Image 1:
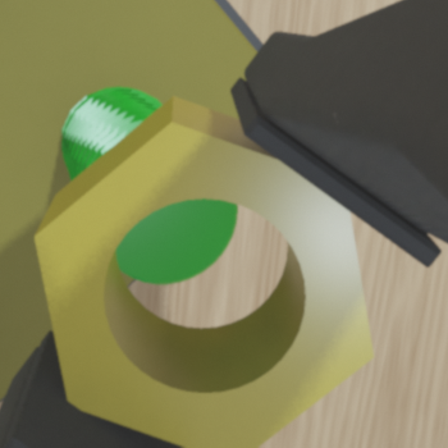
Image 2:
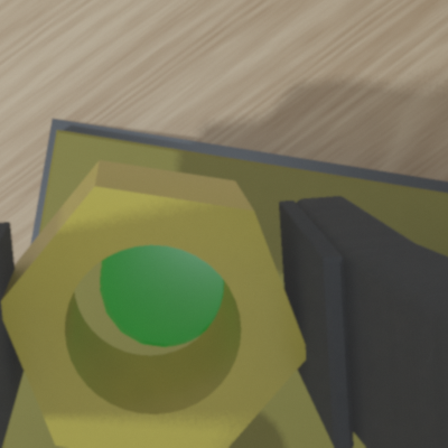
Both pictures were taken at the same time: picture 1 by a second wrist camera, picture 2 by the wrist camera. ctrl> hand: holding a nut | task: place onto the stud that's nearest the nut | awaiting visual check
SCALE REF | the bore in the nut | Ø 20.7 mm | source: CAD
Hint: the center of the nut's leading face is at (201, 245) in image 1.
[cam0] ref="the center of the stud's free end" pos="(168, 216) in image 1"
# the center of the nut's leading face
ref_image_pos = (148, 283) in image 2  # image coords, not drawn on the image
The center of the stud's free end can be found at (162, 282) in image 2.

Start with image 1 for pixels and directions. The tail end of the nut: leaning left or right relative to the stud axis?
left
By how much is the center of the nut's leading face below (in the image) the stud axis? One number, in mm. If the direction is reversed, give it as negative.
-0.1
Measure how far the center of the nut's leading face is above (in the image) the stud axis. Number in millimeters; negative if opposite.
0.1
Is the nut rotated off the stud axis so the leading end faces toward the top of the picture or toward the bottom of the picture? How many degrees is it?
3 degrees down
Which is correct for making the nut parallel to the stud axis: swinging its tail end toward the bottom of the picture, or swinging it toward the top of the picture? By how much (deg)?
3 degrees down
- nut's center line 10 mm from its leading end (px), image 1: (202, 273)
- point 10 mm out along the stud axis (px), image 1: (187, 243)
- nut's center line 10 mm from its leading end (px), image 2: (150, 309)
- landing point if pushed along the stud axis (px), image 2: (155, 275)
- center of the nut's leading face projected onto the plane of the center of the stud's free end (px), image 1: (179, 215)
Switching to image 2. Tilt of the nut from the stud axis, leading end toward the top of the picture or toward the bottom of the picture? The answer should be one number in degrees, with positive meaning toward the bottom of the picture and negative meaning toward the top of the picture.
-12
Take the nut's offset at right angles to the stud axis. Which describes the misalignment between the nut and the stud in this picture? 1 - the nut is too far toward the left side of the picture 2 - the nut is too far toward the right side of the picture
1
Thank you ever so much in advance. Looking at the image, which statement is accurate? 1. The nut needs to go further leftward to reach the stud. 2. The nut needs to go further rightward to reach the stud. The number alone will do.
2
